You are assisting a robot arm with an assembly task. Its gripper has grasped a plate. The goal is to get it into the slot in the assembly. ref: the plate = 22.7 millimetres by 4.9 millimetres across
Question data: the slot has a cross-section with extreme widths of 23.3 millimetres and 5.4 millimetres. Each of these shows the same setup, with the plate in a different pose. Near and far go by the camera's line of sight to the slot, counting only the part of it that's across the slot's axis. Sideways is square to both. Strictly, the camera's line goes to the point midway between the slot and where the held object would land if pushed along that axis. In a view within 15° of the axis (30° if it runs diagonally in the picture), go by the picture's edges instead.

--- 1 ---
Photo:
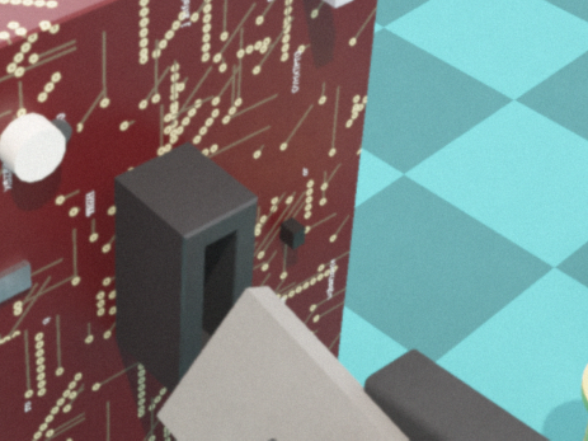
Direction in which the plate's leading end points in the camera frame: [-0.62, -0.61, 0.49]

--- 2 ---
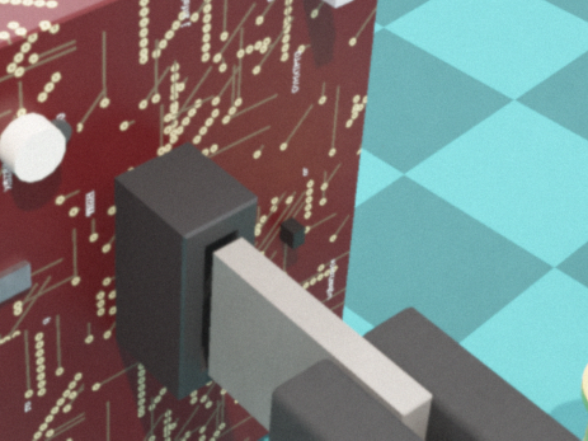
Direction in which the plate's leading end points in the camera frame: [-0.64, -0.47, 0.61]

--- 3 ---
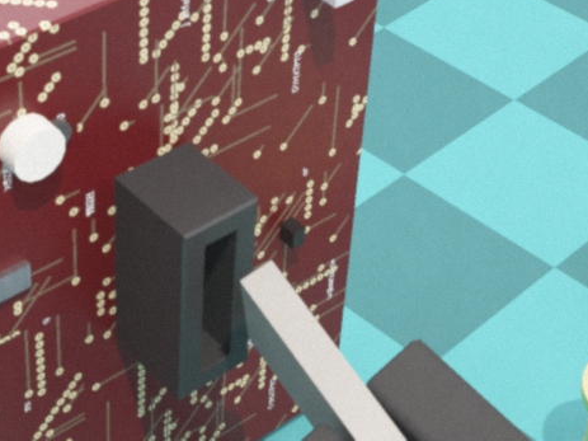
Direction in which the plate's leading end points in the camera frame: [-0.56, -0.71, 0.42]

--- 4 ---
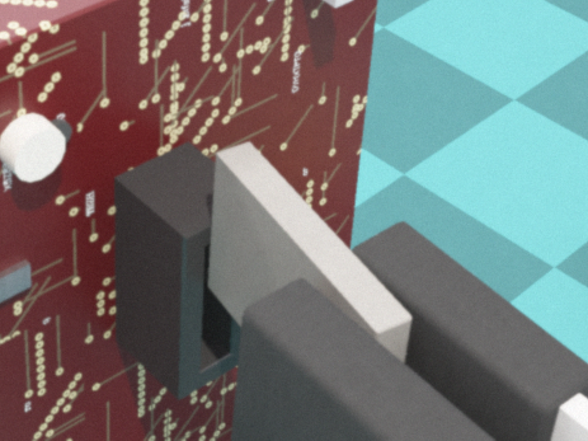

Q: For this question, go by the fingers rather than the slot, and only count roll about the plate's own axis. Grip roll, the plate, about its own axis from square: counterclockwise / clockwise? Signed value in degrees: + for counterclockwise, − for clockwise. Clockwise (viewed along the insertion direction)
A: 0
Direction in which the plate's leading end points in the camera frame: [-0.51, -0.52, 0.69]

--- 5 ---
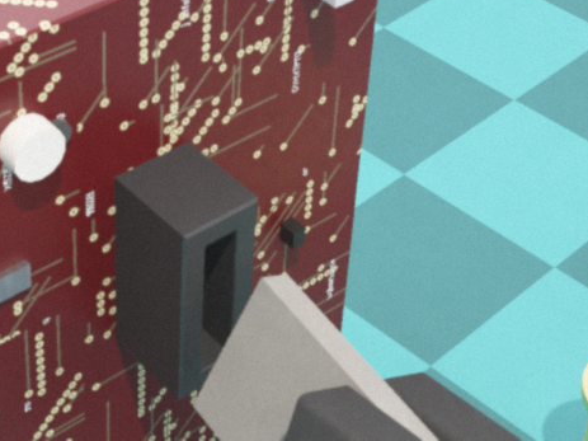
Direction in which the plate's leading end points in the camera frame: [-0.57, -0.57, 0.60]

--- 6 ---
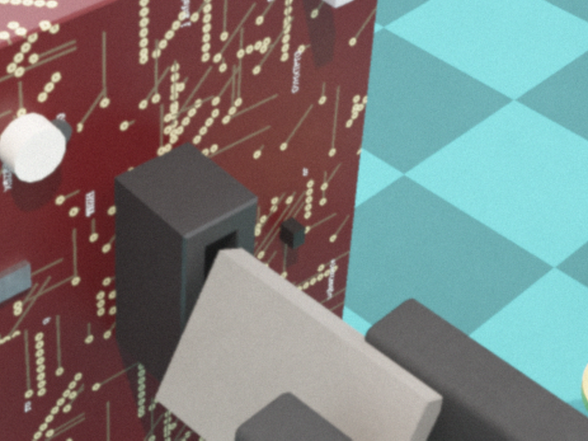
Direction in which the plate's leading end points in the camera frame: [-0.71, -0.44, 0.55]

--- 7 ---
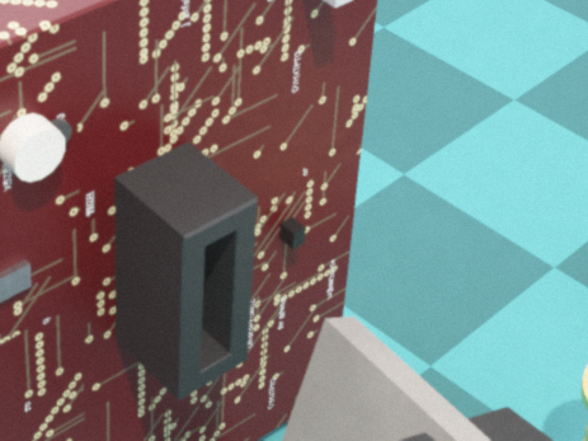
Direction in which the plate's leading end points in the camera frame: [-0.53, -0.42, 0.74]

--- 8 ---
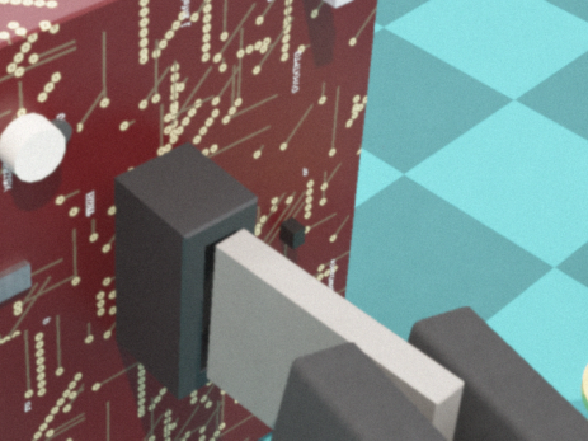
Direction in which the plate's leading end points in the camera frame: [-0.70, -0.43, 0.56]
